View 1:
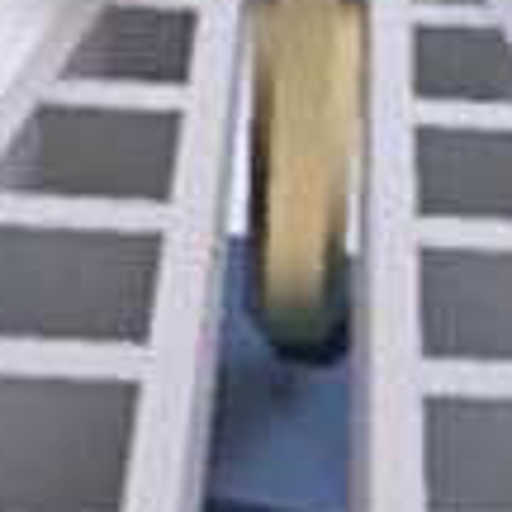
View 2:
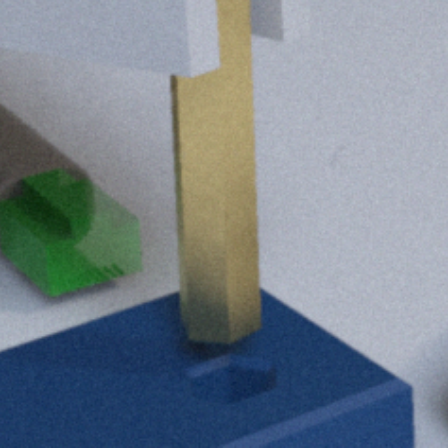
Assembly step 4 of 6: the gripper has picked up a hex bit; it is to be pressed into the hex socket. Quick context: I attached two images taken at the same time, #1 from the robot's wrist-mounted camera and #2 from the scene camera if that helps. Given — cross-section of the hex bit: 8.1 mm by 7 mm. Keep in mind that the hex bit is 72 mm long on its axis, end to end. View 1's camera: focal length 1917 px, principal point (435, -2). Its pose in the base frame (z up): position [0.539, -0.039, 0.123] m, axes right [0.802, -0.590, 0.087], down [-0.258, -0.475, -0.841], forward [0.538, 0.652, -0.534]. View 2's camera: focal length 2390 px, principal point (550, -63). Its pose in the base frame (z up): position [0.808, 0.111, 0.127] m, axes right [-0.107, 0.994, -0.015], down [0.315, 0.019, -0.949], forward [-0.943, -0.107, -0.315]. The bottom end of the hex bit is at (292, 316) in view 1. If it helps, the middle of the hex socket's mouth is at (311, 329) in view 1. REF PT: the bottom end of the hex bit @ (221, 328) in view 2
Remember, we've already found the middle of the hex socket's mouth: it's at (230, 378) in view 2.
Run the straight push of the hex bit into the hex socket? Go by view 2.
No. Roll the hex bit 10 degrees clockwise, as seen from its back end. Shift the hex bit 0.5 mm right and 3.1 mm closer to the camera. Then slide it straight in.
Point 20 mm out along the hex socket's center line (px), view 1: (325, 133)
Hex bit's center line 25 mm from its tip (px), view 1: (305, 53)
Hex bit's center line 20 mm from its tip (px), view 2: (213, 137)
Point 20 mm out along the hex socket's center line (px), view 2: (217, 187)
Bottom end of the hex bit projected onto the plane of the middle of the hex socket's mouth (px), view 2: (223, 363)
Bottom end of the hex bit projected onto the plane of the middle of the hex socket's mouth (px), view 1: (290, 351)
